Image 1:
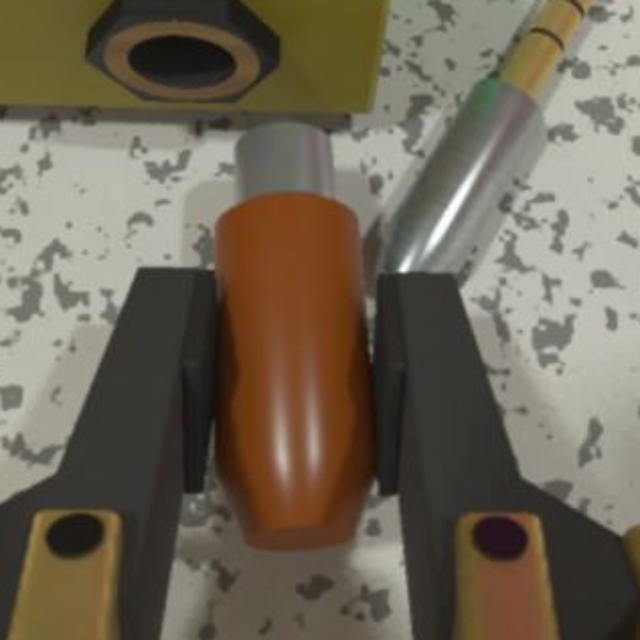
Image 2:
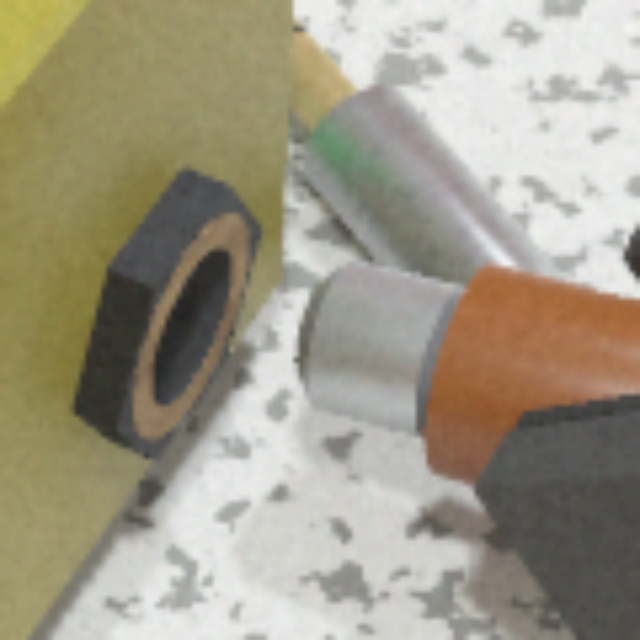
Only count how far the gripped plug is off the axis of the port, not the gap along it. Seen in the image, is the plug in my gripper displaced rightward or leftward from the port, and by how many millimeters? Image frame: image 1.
Rightward, 13.7 mm
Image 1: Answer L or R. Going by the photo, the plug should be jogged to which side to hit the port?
L
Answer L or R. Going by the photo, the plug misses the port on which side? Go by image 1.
R
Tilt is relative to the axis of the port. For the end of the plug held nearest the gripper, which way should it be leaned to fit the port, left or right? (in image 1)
left
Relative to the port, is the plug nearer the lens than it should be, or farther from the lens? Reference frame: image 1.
Farther
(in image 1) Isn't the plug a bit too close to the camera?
No
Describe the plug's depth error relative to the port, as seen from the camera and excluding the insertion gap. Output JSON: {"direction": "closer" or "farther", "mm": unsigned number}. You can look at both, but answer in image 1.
{"direction": "farther", "mm": 9.3}
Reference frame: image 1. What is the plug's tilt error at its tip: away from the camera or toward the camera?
The tip is off by 7.0° away from the camera.
